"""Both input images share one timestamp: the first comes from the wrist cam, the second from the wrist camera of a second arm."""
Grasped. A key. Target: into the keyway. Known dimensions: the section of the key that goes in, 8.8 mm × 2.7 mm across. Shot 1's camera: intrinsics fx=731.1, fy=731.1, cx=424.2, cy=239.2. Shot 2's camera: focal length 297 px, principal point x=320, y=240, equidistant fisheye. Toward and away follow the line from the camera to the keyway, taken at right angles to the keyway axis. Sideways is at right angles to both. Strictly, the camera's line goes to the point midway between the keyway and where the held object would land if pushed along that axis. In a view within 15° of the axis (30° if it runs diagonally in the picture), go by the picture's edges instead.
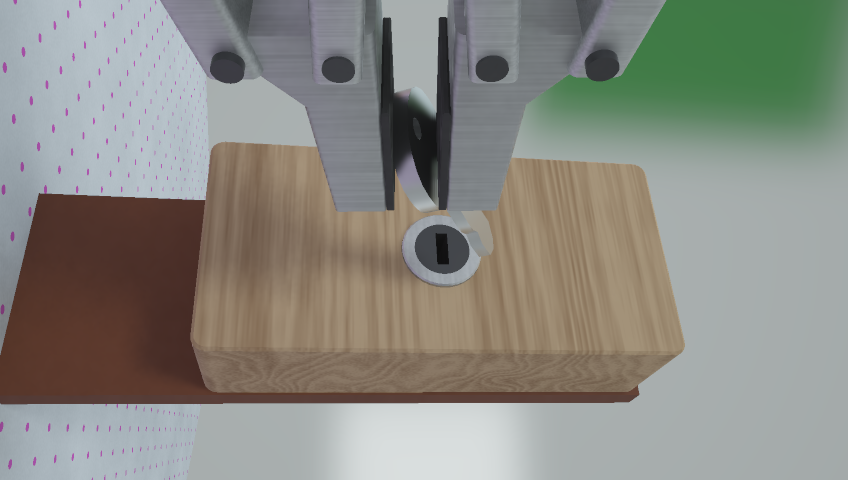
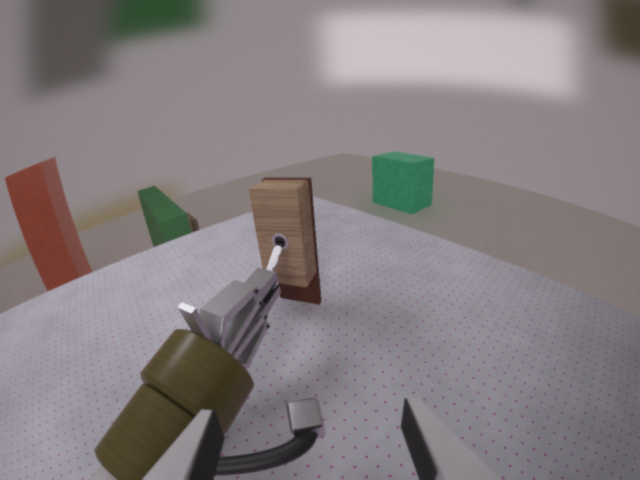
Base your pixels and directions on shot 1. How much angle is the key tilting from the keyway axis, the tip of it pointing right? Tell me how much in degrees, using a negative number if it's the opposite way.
28

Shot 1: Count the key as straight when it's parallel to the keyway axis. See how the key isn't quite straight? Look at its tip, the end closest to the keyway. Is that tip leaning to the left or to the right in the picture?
Right

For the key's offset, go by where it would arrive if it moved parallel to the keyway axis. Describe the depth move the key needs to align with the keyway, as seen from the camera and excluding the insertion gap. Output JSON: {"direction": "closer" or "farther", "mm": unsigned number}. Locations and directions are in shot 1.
{"direction": "farther", "mm": 6.4}

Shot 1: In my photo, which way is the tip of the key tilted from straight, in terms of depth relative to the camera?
Away from the camera

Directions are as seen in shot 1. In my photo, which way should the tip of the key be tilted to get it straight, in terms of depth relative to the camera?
Toward the camera
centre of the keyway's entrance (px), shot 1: x=442, y=248
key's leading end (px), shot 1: x=487, y=244
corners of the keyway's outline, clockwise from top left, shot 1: x=435, y=233, x=446, y=233, x=449, y=264, x=437, y=264
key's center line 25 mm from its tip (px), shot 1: x=451, y=193
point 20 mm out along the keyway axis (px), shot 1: x=457, y=210
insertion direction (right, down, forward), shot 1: [-0.16, 0.48, 0.86]
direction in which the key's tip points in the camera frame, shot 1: [0.37, 0.43, 0.82]
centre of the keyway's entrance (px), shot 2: x=279, y=241
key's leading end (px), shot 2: x=279, y=246
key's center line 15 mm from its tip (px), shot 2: x=274, y=258
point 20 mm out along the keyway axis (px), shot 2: x=272, y=250
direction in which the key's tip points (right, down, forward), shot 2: [0.24, -0.84, 0.49]
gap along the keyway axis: 21.4 mm
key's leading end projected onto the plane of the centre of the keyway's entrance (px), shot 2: x=287, y=237
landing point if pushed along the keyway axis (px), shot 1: x=468, y=283

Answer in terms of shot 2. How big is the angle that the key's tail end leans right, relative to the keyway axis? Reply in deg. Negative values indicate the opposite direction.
21

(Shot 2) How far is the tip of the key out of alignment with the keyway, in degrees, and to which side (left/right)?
21 degrees, left

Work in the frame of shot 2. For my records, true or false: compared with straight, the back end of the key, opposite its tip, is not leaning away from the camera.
False

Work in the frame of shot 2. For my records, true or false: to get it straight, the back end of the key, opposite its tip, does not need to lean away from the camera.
True
